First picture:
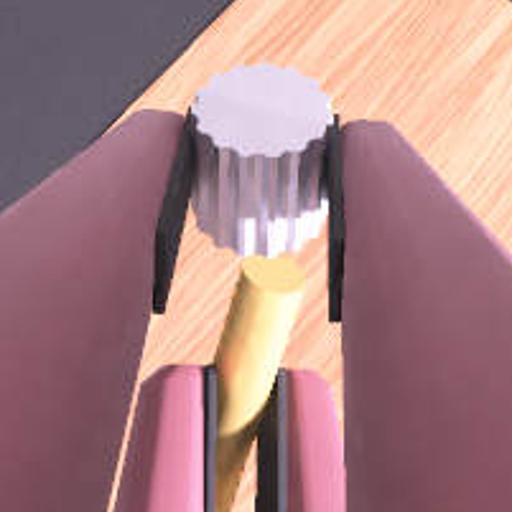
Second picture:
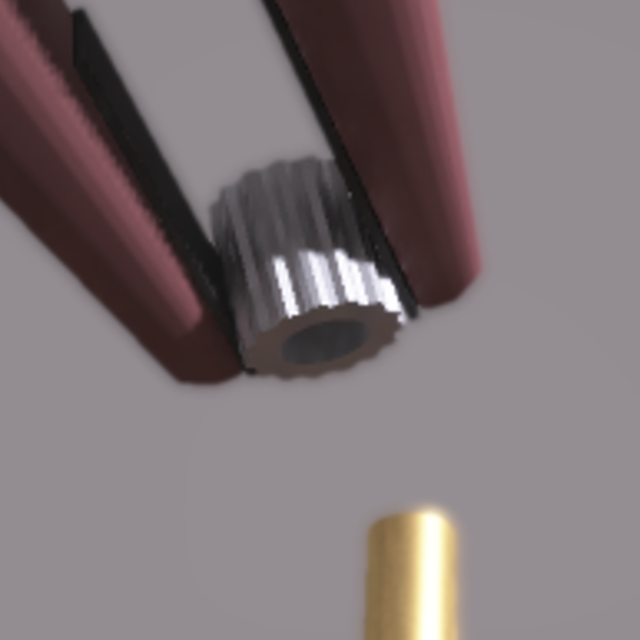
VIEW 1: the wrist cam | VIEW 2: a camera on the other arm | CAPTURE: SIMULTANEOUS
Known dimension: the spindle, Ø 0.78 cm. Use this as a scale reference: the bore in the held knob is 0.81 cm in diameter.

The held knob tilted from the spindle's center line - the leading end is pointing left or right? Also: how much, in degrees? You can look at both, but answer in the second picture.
right, 16.3°

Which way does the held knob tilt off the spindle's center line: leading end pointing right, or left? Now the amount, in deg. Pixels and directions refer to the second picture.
right, 16.3°

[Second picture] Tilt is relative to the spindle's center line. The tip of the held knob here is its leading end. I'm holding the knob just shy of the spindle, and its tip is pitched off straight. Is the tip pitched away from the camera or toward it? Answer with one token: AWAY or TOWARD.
AWAY

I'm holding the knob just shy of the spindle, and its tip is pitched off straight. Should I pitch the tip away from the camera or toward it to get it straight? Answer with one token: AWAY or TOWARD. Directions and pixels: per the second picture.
TOWARD

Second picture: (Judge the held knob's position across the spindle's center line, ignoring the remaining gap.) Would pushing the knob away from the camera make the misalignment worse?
No
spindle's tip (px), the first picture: (274, 272)
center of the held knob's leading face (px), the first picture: (259, 207)
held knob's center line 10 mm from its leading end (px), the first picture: (261, 140)
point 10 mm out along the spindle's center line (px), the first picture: (296, 203)
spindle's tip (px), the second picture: (411, 534)
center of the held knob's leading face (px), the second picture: (324, 342)
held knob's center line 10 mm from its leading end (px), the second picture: (298, 243)
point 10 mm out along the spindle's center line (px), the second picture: (414, 437)
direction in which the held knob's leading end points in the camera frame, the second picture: [0.25, 0.91, -0.34]
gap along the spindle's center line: 14.5 mm
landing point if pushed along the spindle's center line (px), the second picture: (317, 484)
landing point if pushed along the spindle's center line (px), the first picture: (226, 314)
